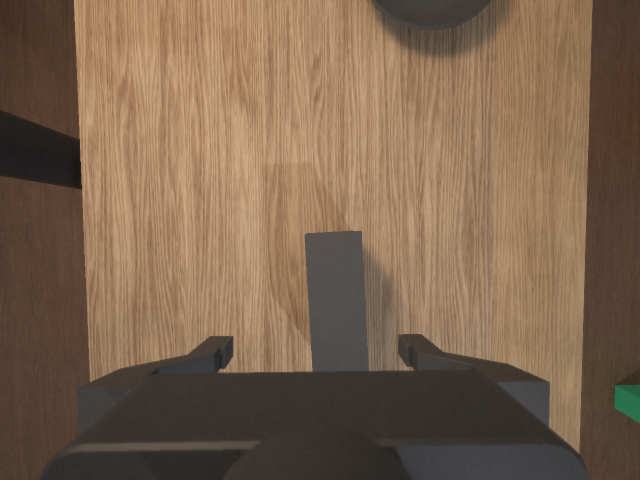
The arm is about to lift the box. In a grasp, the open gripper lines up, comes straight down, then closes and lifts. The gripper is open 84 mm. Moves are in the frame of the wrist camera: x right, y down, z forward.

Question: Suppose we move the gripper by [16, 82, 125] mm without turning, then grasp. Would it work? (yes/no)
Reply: no

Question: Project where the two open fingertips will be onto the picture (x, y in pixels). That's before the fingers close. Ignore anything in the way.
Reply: [290, 386] and [380, 385]

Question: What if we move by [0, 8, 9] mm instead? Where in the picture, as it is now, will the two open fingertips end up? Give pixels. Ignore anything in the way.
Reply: [238, 355] and [393, 353]

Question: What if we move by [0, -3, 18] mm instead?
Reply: [243, 329] and [389, 327]

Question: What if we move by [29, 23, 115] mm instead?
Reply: [303, 325] and [396, 324]

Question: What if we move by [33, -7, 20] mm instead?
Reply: [301, 321] and [445, 320]
